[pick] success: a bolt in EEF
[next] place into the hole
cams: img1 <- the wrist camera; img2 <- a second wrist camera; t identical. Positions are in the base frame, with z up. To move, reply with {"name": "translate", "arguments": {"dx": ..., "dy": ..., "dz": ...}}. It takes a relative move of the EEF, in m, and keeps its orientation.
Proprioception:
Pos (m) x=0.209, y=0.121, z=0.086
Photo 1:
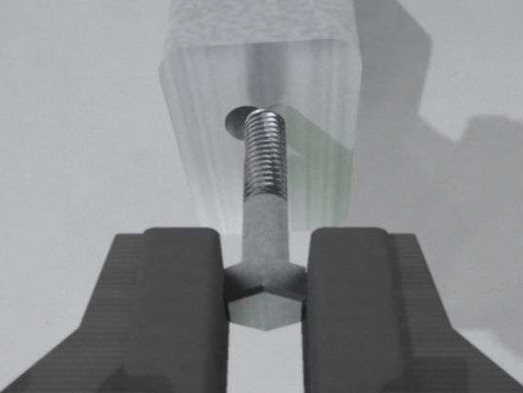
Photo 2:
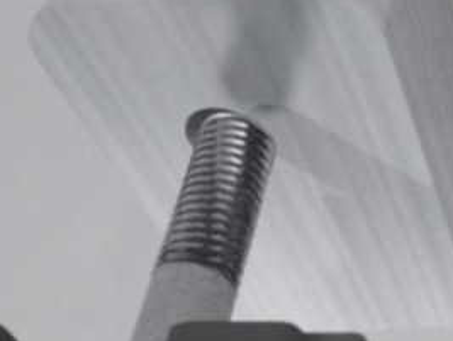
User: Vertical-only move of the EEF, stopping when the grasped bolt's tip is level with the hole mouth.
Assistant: {"name": "translate", "arguments": {"dx": 0.000, "dy": 0.000, "dz": -0.003}}
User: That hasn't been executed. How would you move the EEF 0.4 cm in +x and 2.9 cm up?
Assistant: {"name": "translate", "arguments": {"dx": 0.004, "dy": 0.000, "dz": 0.029}}
